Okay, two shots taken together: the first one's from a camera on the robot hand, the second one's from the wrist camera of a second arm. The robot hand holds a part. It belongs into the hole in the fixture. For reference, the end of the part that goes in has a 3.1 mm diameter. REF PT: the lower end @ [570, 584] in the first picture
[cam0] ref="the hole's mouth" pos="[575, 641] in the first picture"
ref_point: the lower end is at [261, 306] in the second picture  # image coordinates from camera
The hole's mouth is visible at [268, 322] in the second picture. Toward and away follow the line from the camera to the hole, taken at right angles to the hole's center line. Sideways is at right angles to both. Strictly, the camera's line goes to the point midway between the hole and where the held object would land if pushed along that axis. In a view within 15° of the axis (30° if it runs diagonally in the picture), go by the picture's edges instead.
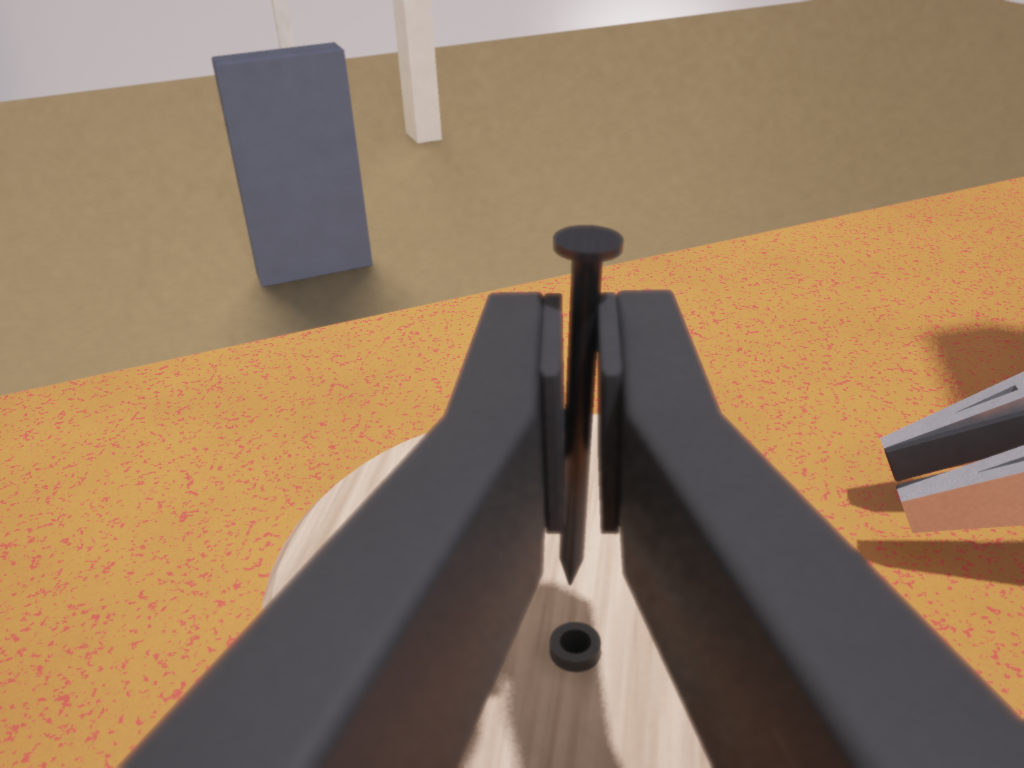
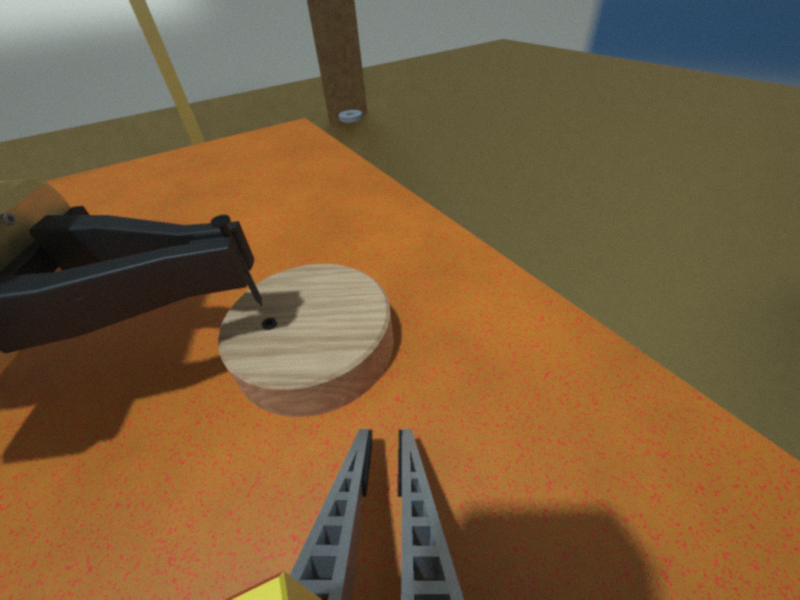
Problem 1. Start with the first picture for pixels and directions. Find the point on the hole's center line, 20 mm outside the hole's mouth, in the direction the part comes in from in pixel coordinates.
[575, 526]
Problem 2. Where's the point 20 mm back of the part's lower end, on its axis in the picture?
[576, 457]
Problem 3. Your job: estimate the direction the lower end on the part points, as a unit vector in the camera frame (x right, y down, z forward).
[0.00, 0.84, 0.54]
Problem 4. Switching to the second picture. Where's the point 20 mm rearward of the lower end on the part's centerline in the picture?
[246, 273]
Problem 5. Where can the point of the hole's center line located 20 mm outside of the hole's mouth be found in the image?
[254, 291]
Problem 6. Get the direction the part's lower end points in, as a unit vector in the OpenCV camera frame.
[0.05, 0.69, 0.72]
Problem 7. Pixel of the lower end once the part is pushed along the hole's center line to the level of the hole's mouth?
[268, 321]
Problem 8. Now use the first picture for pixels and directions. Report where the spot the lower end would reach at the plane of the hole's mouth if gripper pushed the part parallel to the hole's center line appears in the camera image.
[570, 641]
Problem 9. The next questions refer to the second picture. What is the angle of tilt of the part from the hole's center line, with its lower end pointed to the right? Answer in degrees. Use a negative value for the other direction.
+1
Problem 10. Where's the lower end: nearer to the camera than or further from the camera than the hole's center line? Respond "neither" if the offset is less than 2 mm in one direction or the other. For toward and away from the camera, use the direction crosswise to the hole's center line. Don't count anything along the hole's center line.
neither
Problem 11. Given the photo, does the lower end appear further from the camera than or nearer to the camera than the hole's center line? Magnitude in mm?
further, 1 mm
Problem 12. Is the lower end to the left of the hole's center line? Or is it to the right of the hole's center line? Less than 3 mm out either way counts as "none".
none
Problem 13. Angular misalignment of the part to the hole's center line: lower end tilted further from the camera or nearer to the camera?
further
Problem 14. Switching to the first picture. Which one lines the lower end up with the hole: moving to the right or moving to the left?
right
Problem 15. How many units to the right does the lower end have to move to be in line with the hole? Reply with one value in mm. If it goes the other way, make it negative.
+1
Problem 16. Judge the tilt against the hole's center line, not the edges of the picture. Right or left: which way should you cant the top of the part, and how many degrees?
Left, 2 degrees
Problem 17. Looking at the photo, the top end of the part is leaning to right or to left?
right
